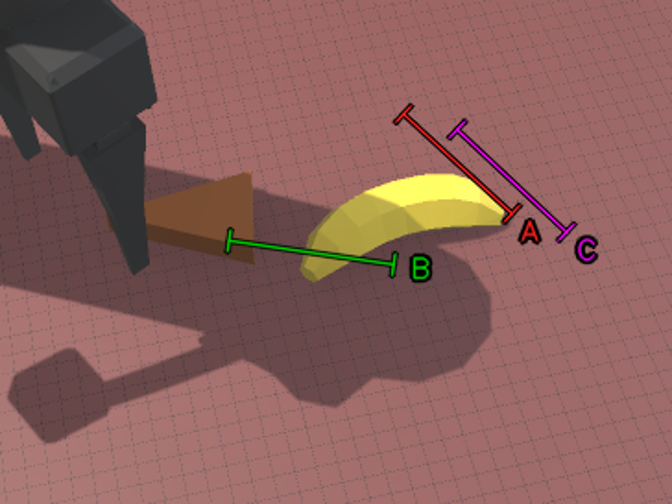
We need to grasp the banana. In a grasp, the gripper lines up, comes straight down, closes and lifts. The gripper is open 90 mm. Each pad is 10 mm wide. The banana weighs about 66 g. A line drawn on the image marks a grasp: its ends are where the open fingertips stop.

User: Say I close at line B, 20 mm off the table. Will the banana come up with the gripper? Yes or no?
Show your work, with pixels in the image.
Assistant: Open fingertips: (229, 240) and (393, 264)
Way in: clear.
The fingers overlap it by 4 mm from their tips.
They only catch its edge, so the first finger pushes it aside.
Answer: No
